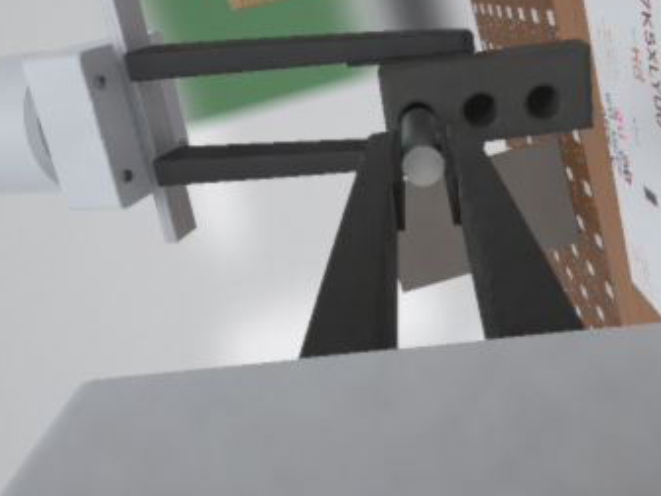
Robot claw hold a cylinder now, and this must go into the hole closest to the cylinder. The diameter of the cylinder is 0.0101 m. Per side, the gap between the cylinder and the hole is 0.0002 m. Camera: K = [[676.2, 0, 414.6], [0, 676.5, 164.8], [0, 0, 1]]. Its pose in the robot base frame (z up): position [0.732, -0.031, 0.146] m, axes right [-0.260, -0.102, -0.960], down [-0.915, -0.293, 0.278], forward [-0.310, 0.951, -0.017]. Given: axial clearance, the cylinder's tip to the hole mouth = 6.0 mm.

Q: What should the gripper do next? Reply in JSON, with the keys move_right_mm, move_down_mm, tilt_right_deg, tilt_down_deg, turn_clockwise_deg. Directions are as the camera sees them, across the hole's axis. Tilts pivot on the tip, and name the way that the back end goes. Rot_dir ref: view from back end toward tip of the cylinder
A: {"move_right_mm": 0.0, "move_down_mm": -0.1, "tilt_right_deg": 0, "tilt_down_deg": 0, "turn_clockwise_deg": 0}
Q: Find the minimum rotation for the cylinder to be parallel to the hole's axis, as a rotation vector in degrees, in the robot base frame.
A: [0, 0, 0]
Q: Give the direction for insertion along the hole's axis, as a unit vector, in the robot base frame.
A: [0.00, 1.00, -0.08]
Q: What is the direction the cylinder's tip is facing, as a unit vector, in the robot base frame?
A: [0.00, 1.00, -0.08]
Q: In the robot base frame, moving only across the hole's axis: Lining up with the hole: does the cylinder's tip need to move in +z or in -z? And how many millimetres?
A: 0 mm
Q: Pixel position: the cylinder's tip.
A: (418,125)
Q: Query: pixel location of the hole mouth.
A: (418,119)
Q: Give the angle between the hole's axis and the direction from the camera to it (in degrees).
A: 15
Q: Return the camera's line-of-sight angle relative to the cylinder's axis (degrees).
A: 15
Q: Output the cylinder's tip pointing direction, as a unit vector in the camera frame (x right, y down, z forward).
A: [-0.02, -0.32, 0.95]
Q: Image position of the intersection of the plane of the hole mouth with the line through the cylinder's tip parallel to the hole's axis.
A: (418,120)
